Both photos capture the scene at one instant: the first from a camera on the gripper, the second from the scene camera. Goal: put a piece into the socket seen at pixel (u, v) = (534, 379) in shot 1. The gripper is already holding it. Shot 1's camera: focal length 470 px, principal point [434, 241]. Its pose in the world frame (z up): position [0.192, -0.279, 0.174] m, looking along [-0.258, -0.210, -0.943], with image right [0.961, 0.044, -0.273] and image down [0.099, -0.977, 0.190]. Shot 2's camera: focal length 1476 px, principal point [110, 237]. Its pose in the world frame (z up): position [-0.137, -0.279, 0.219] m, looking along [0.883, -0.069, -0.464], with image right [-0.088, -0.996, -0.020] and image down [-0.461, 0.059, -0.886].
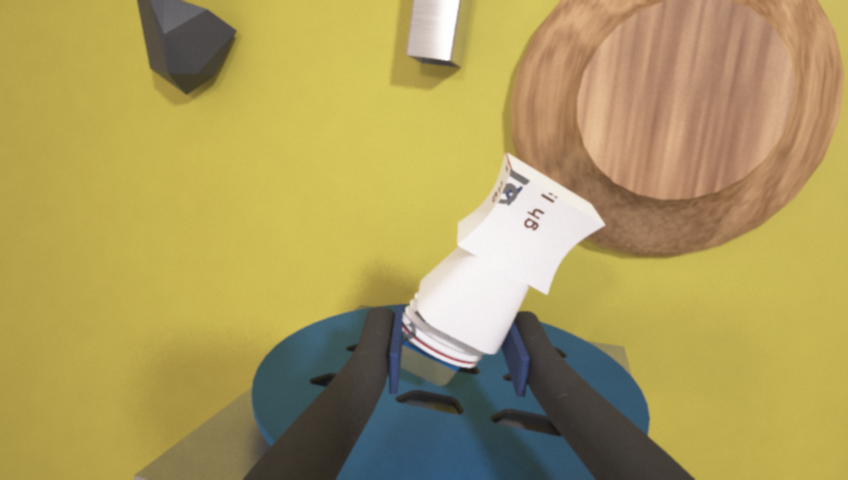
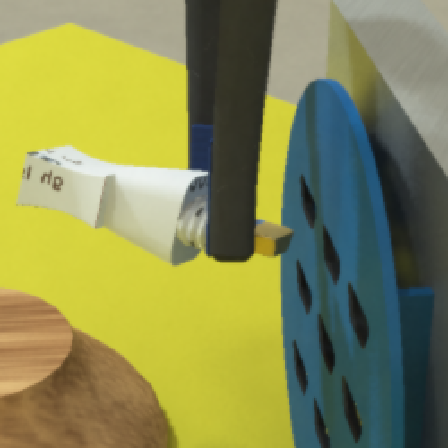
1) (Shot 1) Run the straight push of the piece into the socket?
No. Tilt the piece's rear end 29° left and 11° away from the camera, pivoting on its tip. Turn it 17° clockwise, as seen from its rear end. Move the piece 34.9 mm right and 25.5 mm away from the camera. Then guide it straight in.
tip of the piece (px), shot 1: [417, 369]
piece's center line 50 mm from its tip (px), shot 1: [522, 229]
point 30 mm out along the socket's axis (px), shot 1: [544, 291]
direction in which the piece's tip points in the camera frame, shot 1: [-0.51, 0.76, 0.40]
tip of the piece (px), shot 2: [282, 244]
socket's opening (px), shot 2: [303, 289]
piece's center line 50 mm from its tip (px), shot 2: [88, 187]
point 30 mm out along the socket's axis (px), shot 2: [188, 295]
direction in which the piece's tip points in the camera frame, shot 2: [0.90, 0.27, -0.35]
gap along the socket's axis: 12.0 mm
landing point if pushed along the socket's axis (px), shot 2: [334, 242]
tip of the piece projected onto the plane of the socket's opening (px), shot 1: [415, 408]
